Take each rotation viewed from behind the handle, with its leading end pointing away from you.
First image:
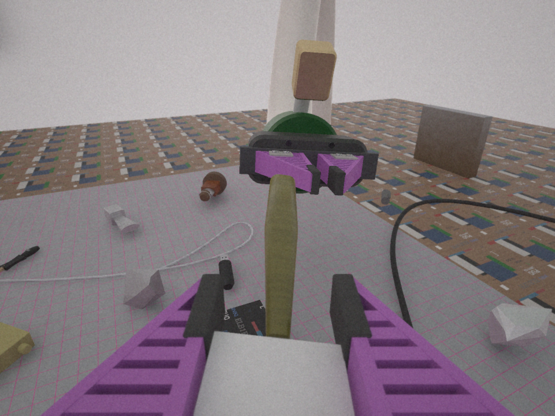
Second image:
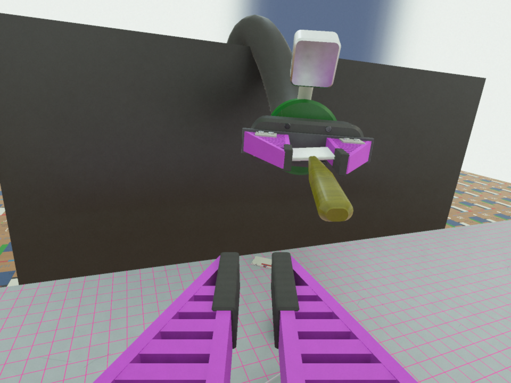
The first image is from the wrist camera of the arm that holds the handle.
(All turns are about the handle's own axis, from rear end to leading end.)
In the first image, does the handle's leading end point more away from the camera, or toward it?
away
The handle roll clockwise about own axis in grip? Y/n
yes
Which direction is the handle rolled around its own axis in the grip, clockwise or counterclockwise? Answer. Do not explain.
clockwise
